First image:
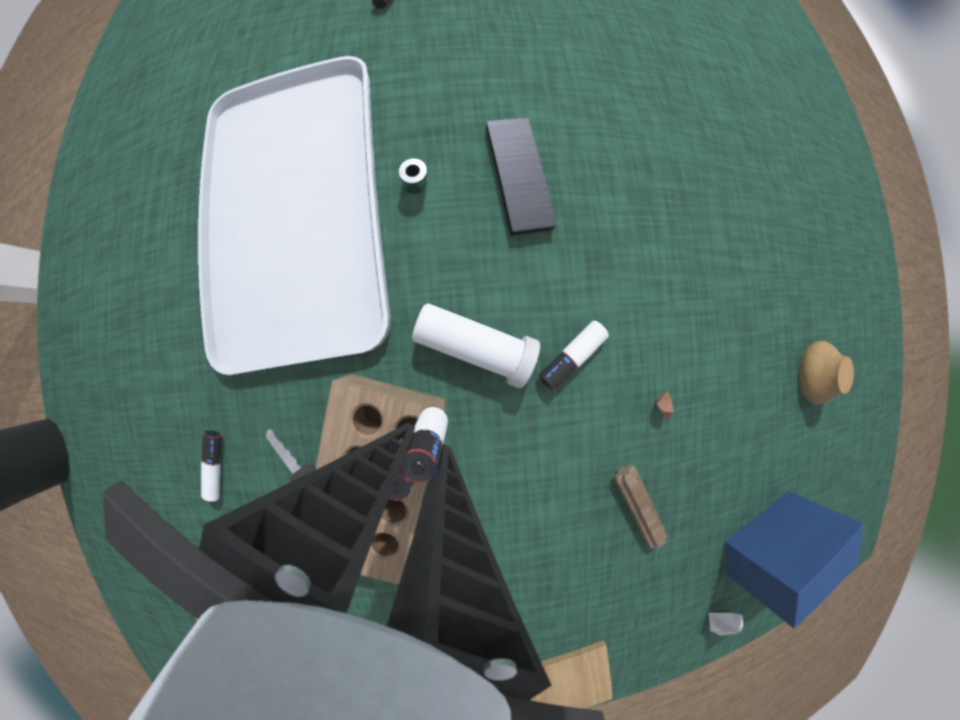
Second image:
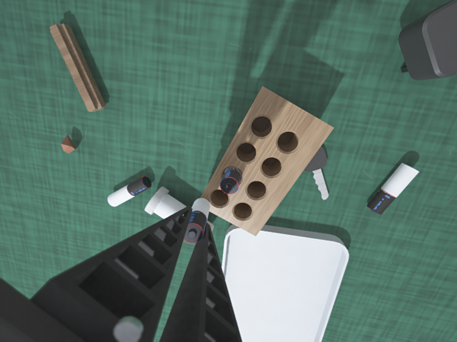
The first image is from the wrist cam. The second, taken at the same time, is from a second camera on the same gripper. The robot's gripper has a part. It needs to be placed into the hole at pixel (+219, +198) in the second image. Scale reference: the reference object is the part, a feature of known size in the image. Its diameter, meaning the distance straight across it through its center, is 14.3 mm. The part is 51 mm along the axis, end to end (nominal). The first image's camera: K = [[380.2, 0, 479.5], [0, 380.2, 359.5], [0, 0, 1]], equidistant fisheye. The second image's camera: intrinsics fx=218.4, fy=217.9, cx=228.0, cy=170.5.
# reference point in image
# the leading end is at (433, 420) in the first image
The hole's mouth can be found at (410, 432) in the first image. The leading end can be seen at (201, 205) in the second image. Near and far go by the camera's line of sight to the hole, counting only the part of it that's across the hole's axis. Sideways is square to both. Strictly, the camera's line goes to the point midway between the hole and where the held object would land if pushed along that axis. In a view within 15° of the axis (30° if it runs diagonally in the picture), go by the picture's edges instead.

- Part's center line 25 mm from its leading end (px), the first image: (426, 440)
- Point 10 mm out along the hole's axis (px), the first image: (408, 437)
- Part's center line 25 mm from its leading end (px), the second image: (197, 217)
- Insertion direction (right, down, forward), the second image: [0.12, -0.31, 0.94]
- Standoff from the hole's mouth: 7 mm
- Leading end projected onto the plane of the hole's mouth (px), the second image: (203, 202)
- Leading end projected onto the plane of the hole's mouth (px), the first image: (433, 418)

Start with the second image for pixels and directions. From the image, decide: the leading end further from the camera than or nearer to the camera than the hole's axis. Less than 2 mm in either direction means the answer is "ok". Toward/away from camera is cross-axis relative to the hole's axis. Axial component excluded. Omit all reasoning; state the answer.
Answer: Further

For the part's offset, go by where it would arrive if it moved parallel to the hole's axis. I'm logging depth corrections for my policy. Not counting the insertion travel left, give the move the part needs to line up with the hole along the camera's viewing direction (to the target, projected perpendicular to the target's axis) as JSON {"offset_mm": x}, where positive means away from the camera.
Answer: {"offset_mm": -10}

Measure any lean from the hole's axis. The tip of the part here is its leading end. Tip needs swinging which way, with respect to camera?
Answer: Toward the camera.

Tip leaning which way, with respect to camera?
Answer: Away from the camera.

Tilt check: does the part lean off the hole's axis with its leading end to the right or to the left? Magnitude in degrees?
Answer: 4° left

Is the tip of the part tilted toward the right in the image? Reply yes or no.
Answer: no
